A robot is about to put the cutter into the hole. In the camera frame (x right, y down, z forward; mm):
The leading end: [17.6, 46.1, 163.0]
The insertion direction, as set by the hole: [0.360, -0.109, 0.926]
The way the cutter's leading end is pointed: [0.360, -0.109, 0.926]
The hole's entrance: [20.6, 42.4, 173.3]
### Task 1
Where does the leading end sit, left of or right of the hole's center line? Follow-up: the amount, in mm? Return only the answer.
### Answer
right, 1.0 mm
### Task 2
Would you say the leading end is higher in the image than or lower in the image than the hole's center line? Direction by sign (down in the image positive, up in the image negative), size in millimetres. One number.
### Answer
2.5
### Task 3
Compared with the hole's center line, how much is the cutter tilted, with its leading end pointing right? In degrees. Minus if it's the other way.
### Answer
0
